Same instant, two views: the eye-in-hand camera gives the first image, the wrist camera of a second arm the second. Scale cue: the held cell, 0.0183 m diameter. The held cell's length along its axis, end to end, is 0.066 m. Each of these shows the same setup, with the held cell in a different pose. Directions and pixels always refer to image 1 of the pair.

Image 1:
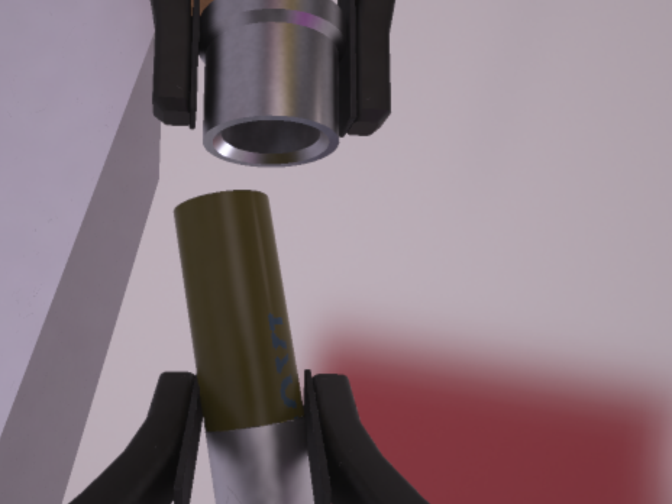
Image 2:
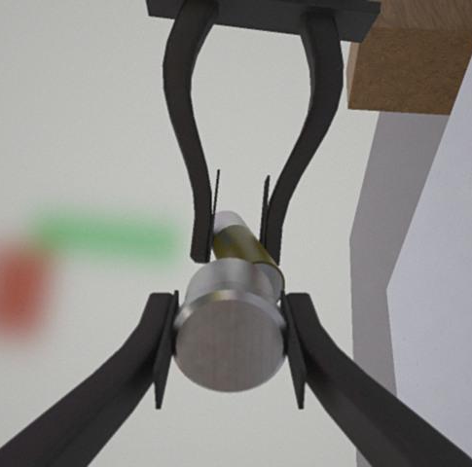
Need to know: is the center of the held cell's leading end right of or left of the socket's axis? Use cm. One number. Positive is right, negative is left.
-0.93
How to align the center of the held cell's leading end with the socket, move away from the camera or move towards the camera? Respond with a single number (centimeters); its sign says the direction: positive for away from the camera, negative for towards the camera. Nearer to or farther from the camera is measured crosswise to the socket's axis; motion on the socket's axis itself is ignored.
-0.09

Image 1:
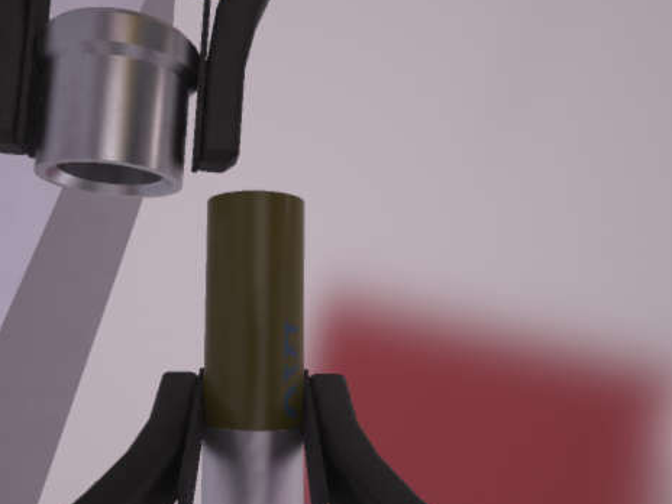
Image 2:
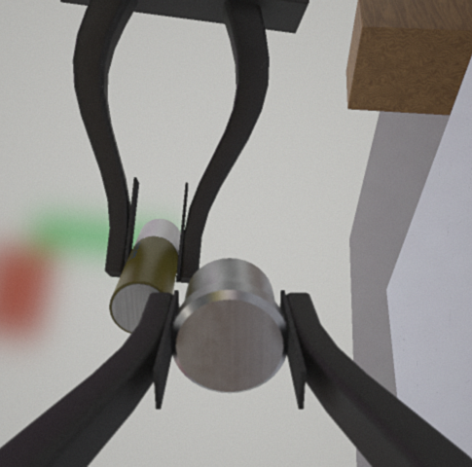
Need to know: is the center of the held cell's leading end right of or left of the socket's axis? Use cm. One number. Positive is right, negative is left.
2.69
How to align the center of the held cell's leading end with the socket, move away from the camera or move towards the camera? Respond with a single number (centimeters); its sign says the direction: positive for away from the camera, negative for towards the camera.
-0.35

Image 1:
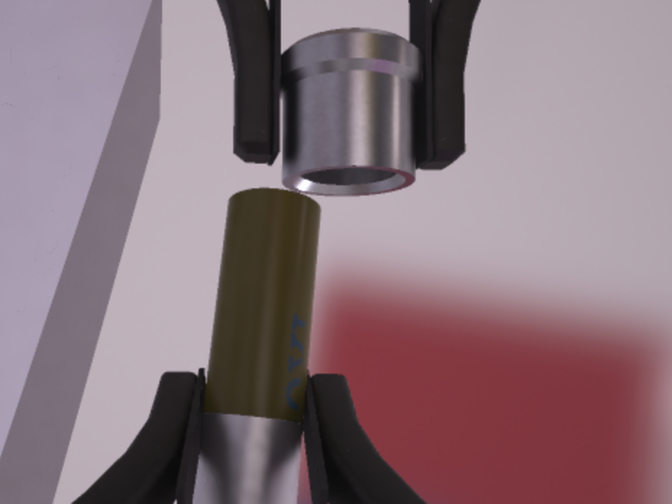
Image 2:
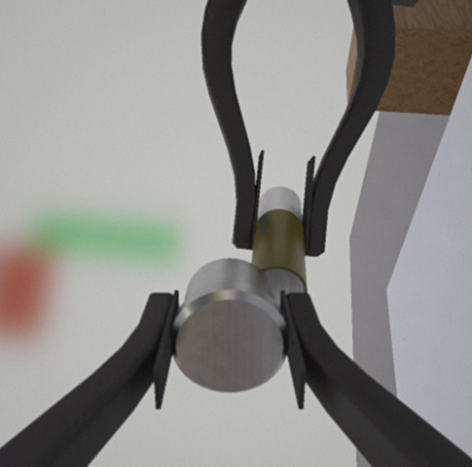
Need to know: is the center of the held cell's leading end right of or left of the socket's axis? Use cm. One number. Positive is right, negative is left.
-1.43
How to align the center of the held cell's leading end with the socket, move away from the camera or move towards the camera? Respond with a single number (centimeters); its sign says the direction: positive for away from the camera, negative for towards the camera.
0.28

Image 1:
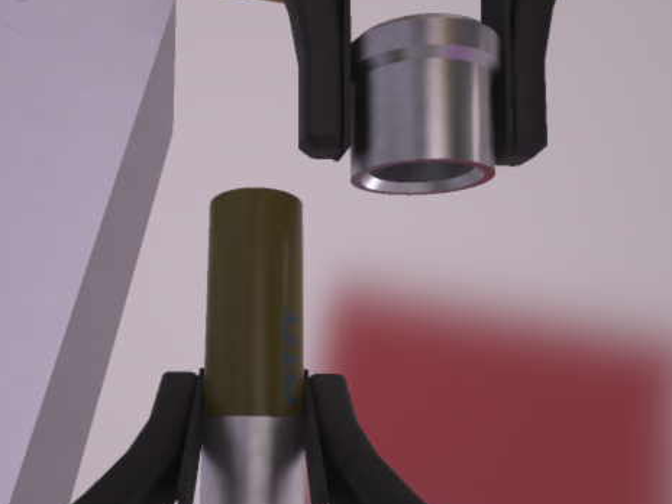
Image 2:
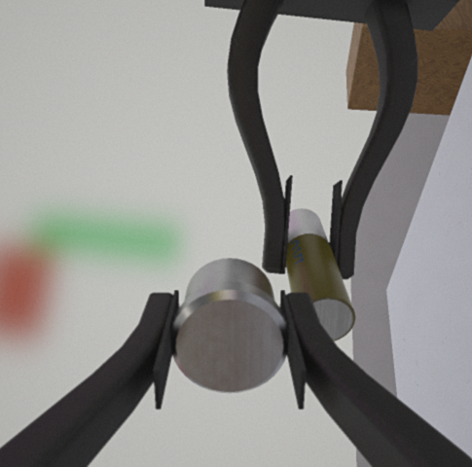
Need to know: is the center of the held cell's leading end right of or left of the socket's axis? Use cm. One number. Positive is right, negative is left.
-3.12
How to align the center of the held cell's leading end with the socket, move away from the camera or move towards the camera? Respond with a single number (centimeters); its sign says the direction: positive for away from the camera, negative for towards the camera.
-0.27

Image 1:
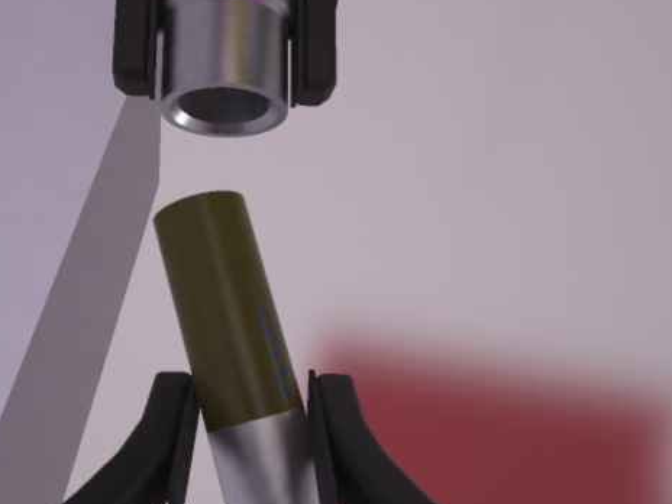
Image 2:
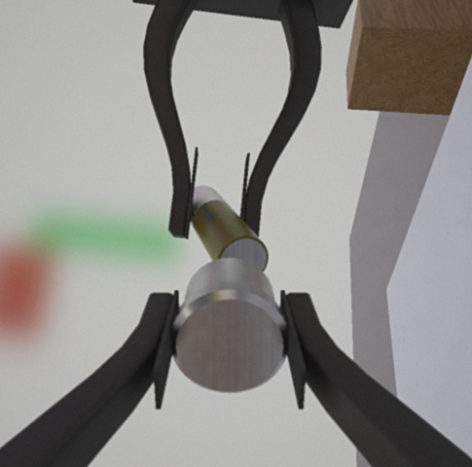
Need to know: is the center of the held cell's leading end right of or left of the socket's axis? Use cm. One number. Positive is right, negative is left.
-0.46
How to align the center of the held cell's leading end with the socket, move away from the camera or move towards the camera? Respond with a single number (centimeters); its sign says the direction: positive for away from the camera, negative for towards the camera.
0.34
